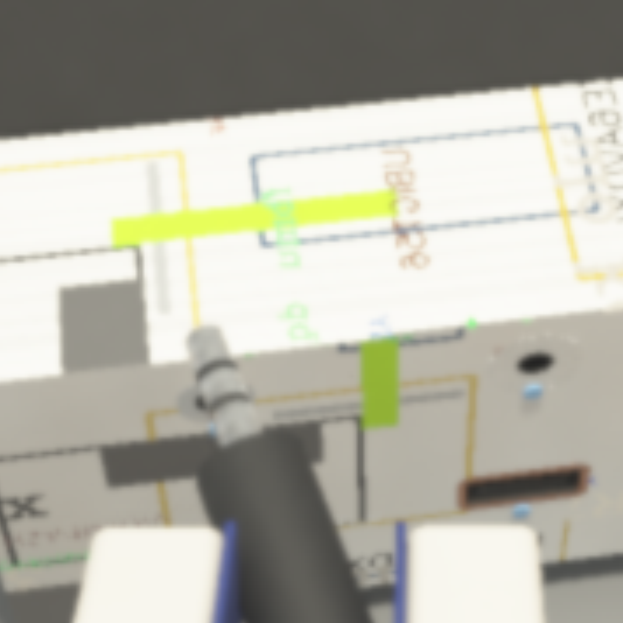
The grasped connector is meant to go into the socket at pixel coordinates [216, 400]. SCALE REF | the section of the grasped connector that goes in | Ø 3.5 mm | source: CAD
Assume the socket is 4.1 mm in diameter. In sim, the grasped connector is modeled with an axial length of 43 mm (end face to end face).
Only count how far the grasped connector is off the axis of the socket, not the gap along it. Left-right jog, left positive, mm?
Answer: -0.7 mm
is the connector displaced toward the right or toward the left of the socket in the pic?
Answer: toward the left
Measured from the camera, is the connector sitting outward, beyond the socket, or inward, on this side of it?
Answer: Inward
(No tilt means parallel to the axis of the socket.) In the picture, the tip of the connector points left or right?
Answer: left
